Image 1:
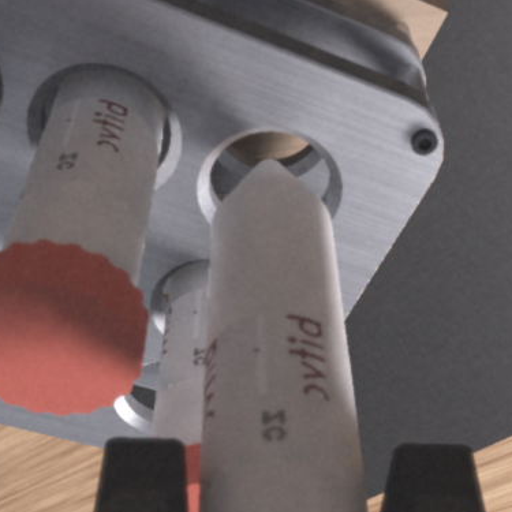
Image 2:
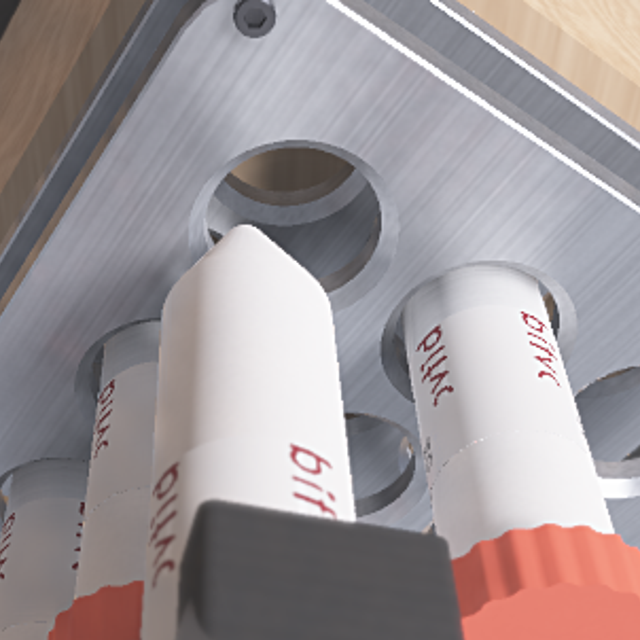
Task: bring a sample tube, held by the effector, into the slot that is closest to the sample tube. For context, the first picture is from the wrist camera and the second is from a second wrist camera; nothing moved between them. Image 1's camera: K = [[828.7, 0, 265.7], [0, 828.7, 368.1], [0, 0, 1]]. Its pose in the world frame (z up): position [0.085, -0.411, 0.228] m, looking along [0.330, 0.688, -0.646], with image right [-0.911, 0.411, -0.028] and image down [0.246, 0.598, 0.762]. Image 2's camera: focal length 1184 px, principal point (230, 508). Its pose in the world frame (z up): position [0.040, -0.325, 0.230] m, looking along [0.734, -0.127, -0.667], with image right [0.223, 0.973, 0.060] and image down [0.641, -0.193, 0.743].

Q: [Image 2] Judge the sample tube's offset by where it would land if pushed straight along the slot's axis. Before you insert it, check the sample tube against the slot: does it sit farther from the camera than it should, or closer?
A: Closer

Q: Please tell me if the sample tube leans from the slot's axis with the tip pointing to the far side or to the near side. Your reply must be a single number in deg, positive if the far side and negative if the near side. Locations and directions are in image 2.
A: 1.1

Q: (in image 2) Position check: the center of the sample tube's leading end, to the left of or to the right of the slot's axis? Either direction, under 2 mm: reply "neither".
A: left

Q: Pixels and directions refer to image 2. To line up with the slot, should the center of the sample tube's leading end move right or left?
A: right
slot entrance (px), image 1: (269, 192)
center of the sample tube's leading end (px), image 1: (268, 171)
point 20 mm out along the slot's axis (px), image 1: (270, 264)
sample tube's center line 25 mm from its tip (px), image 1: (272, 266)
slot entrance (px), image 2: (293, 236)
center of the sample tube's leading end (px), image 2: (244, 242)
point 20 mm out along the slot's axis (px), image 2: (300, 339)
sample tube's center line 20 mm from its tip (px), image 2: (247, 344)
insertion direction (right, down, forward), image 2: [0.00, -0.72, 0.70]
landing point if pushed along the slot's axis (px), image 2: (244, 229)
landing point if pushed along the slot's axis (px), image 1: (268, 162)
